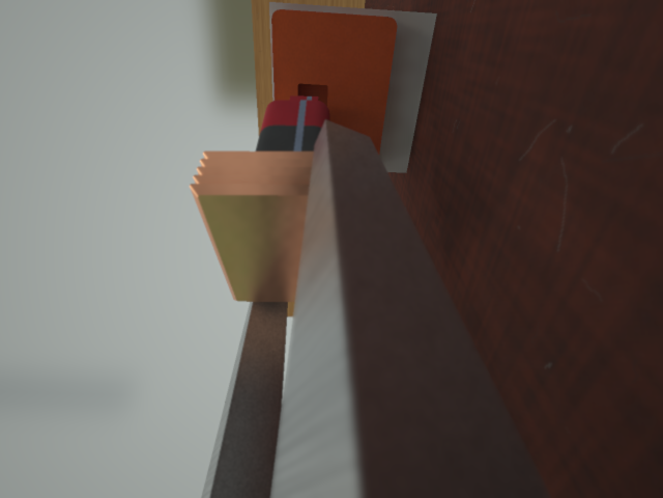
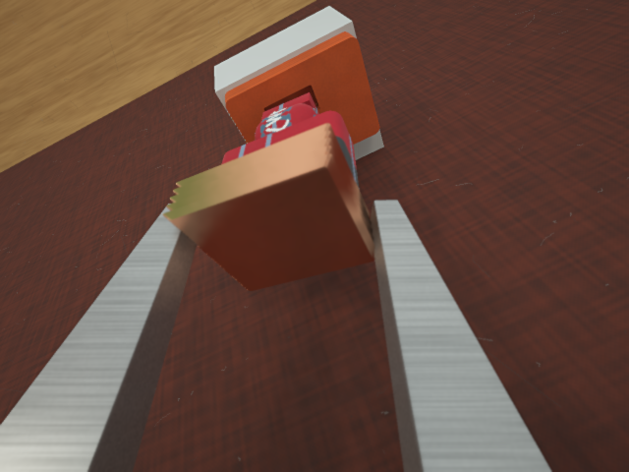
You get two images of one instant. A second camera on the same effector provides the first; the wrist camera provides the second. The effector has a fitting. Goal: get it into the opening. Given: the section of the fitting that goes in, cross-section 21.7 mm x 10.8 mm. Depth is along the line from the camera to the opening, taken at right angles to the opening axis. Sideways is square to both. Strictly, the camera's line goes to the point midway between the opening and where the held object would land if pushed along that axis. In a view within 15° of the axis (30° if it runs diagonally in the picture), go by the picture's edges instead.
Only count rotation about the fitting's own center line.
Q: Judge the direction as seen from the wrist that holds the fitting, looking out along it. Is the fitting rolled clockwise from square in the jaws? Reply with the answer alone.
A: No

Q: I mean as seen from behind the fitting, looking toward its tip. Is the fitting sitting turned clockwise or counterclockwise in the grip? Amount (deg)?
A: Counterclockwise, 22°
